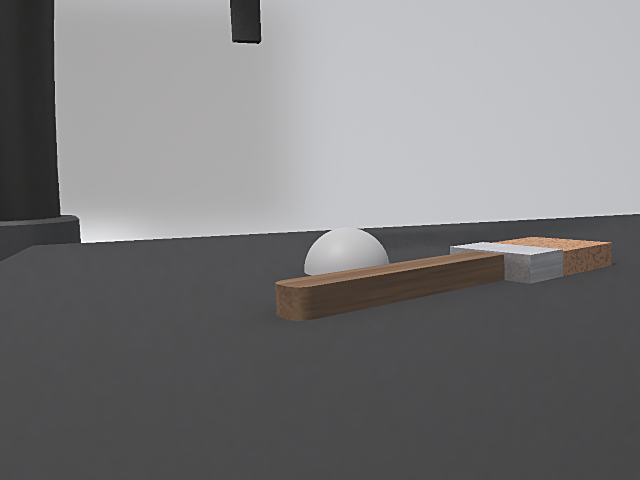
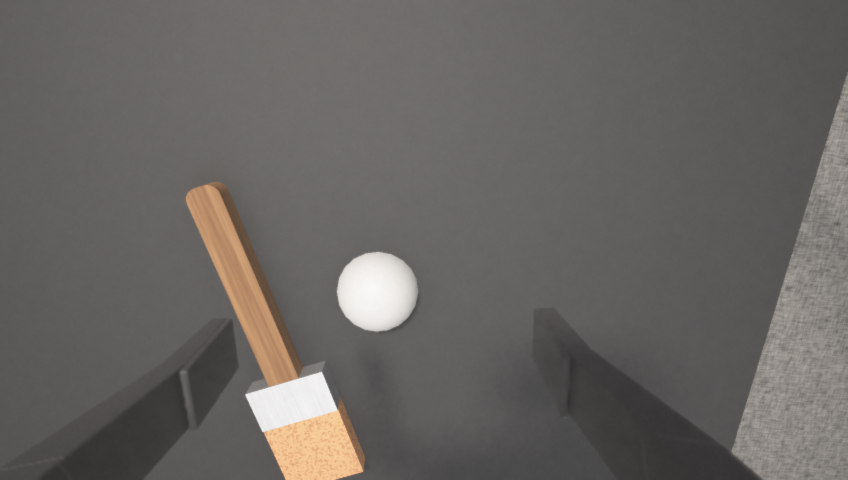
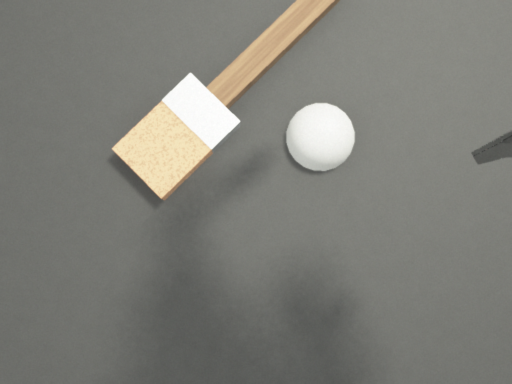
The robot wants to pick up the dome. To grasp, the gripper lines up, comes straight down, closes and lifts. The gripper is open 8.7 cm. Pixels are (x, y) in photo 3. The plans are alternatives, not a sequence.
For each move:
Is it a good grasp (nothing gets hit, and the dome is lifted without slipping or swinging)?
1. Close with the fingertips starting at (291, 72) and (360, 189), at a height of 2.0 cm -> No
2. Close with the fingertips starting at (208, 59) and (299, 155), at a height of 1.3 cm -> No
